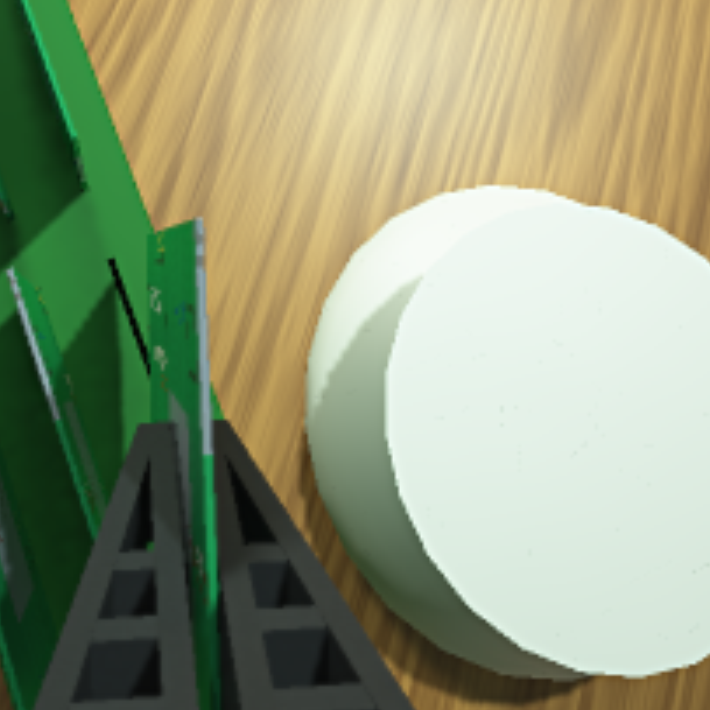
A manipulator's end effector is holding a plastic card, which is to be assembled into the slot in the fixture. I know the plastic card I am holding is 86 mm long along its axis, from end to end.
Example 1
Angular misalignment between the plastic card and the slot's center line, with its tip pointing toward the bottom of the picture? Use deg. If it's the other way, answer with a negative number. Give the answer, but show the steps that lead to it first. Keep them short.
Tip at (153, 405)
50 mm back along its center line: (177, 460)
If it were straight, that would be at (163, 421)
The difference has a component of 39.2 px toward the bottom of the picture
At about 9.16 px/mm, that's 39.2 / 9.16 = 4.3 mm
Its rear end leans asin(4.3 / 50) = 5° that way, so its tip points toward the top of the picture
Answer: -5

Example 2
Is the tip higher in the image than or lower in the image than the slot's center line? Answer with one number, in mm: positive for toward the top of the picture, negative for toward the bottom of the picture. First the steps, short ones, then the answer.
Tip at (153, 405), slot at (163, 406)
Gap along the axis ≈ 16.4 mm
Pushed straight in, it lands at (150, 402)
Its miss has a component of 4.3 px toward the top of the picture
Scale that way ≈ 6.14 px/mm
Offset = 4.3 / 6.14 = 0.7 mm
Answer: 0.7

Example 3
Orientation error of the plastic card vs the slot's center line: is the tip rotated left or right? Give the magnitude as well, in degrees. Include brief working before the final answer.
Tip at (153, 405)
50 mm back along its center line: (177, 460)
If it were straight, that would be at (163, 421)
The difference has a component of 14.5 px right
At about 8.18 px/mm, that's 14.5 / 8.18 = 1.8 mm
Its rear end leans asin(1.8 / 50) = 2° that way, so its tip points left
Answer: Left, 2°

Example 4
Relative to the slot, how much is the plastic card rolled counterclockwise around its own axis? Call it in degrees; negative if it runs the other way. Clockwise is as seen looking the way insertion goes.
-20

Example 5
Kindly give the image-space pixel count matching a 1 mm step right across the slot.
5.6

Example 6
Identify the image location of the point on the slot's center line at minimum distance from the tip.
(166, 410)
